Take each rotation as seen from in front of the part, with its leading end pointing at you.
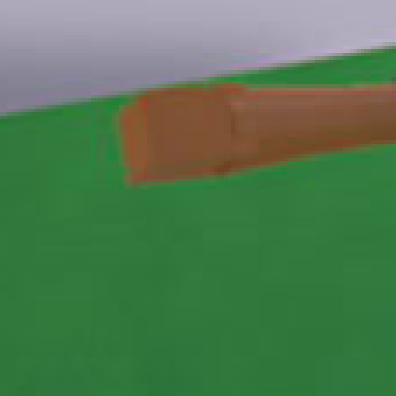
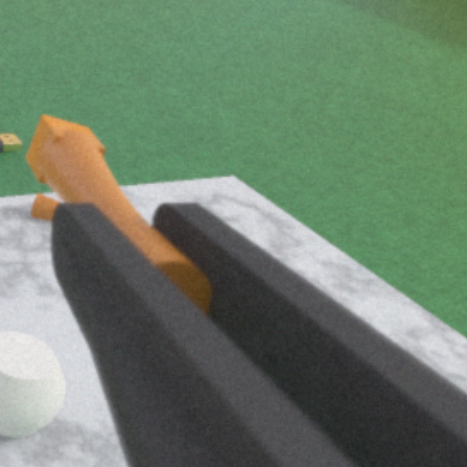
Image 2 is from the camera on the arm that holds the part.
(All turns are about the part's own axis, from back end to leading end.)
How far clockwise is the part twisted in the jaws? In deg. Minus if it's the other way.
-16
